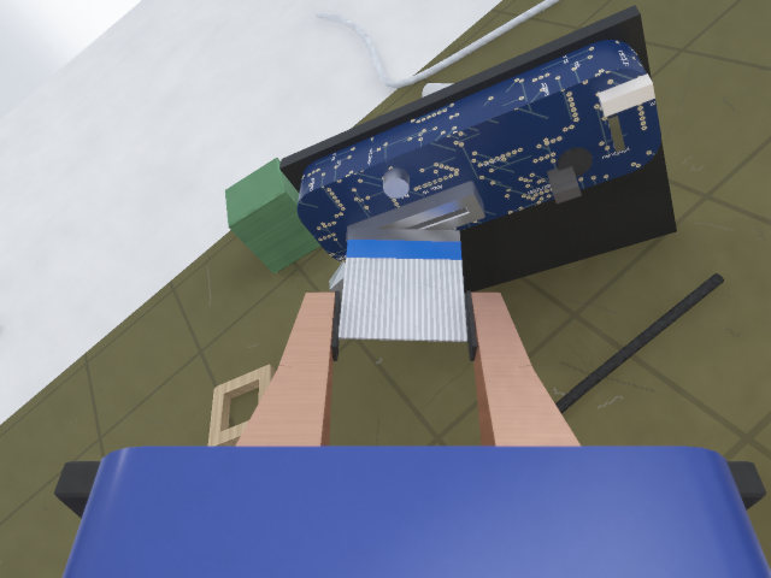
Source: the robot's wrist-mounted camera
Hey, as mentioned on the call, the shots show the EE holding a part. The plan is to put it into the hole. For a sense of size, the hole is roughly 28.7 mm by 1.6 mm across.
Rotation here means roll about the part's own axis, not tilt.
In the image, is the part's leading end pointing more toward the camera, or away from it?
Away
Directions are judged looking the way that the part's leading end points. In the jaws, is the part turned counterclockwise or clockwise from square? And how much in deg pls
0°
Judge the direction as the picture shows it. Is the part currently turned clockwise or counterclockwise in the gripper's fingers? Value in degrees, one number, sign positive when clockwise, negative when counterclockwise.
0
